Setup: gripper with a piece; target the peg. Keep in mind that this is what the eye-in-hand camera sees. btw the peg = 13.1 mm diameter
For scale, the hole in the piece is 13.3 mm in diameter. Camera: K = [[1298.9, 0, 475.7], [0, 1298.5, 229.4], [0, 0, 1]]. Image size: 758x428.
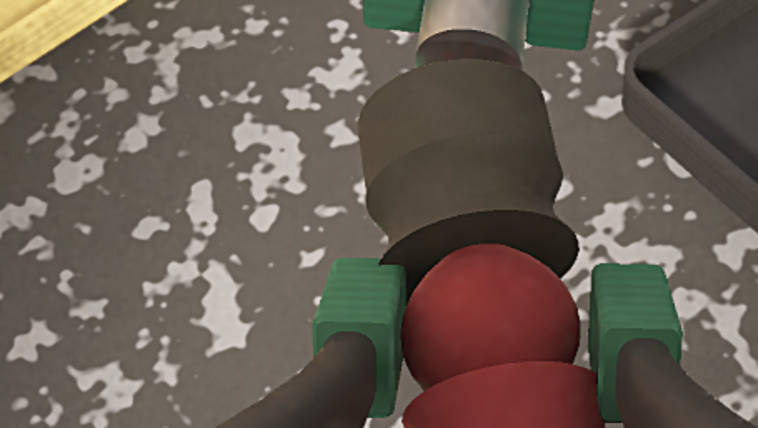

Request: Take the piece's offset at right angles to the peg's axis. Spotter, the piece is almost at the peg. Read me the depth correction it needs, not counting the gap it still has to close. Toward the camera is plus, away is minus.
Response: +1.3 mm
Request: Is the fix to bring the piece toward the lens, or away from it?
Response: Toward the lens, 1.3 mm.
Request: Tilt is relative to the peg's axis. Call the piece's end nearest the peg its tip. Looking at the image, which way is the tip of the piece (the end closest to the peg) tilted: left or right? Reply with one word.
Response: left
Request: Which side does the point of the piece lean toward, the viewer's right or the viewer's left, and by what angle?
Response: The viewer's left, 15°
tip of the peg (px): (468, 63)
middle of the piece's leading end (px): (451, 116)
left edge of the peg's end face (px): (415, 56)
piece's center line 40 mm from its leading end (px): (507, 426)
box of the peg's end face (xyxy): [415, 28, 521, 96]
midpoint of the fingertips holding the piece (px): (497, 306)
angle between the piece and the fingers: 40 degrees
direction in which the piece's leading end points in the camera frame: [-0.16, -0.85, 0.50]
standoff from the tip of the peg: 7.2 mm
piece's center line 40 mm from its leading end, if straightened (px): (409, 427)
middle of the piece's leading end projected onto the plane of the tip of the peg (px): (457, 69)
